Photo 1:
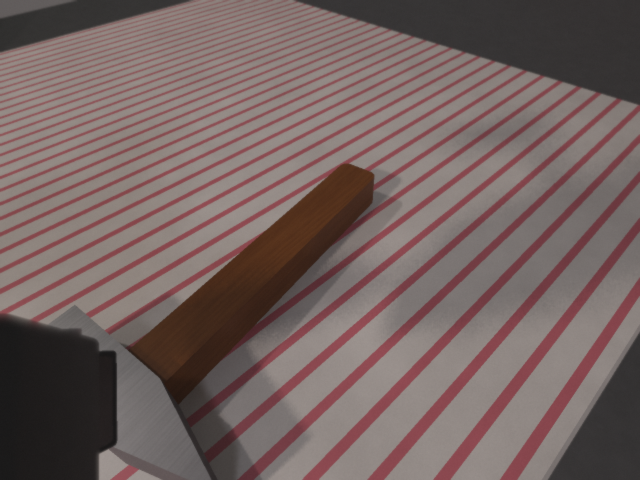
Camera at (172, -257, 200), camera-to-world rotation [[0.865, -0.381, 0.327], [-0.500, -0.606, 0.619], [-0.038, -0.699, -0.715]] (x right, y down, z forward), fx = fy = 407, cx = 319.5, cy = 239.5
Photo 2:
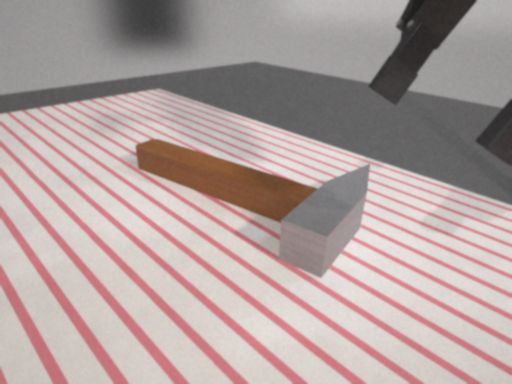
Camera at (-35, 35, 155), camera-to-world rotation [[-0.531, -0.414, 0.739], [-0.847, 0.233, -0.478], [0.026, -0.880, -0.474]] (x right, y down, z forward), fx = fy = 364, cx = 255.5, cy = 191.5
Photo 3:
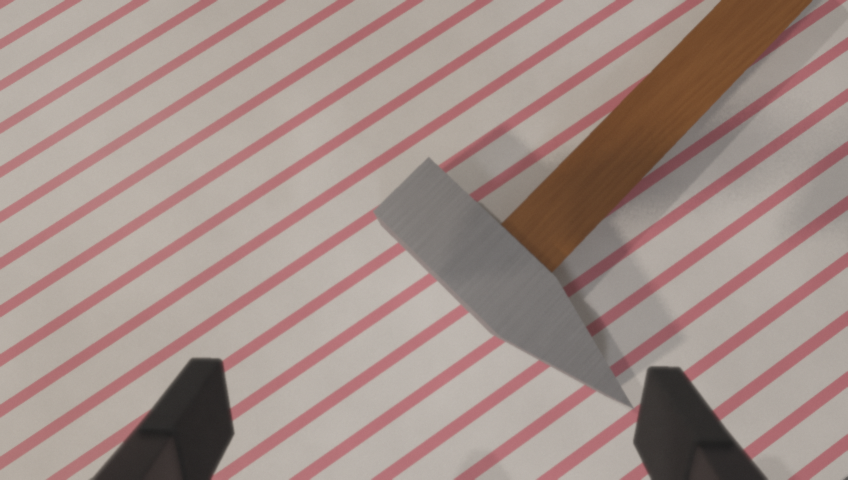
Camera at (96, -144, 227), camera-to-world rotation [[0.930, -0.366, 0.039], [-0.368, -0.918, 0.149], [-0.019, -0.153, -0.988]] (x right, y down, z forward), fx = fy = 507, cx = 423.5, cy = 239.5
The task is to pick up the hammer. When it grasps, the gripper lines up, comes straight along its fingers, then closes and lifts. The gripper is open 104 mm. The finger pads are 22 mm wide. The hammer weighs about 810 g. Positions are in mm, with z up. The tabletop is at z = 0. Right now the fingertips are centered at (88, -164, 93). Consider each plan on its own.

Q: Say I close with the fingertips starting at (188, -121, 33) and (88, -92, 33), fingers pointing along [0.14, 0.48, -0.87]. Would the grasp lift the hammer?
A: No.

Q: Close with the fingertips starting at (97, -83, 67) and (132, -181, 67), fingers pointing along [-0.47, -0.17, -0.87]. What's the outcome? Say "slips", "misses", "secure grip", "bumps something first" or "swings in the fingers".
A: misses

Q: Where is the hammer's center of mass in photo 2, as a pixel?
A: (320, 211)

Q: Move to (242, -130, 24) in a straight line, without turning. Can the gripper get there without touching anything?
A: No

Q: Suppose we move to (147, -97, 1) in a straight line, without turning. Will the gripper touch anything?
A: Yes

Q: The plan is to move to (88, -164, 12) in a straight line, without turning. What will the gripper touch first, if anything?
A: The hammer
